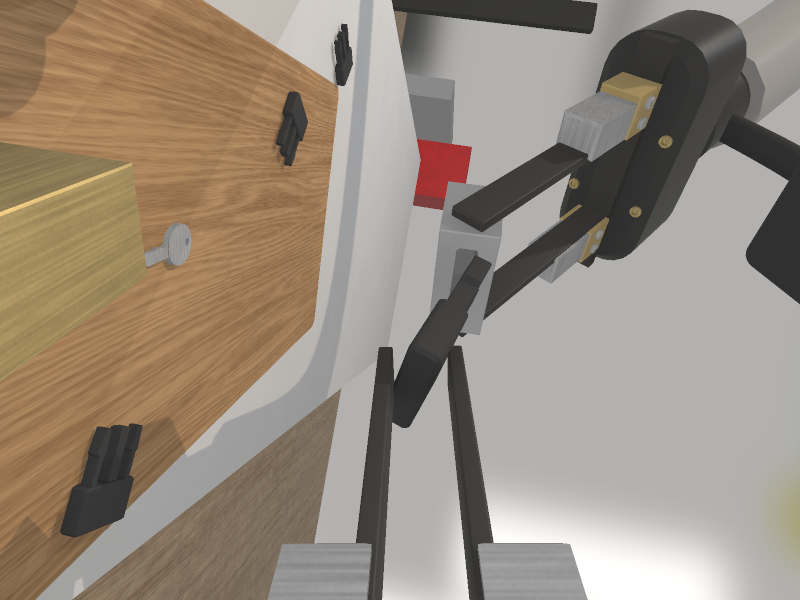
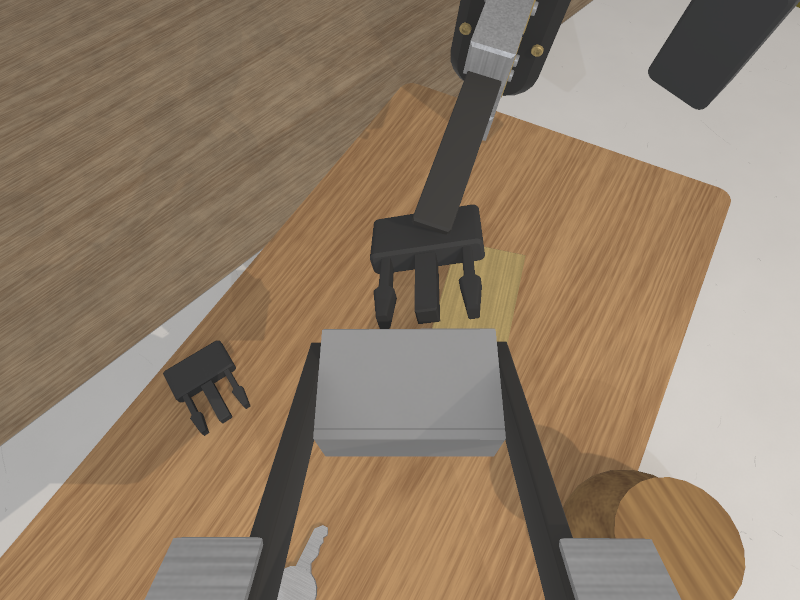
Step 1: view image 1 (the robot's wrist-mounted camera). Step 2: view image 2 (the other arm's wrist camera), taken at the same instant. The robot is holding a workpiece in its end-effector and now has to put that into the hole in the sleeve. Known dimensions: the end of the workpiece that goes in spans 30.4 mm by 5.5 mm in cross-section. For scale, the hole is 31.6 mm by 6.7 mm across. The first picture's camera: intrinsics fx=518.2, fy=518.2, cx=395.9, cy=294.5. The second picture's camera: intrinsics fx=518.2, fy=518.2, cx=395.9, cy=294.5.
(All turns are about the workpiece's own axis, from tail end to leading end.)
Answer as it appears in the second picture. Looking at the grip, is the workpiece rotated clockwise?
No
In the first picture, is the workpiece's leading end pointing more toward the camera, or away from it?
Away
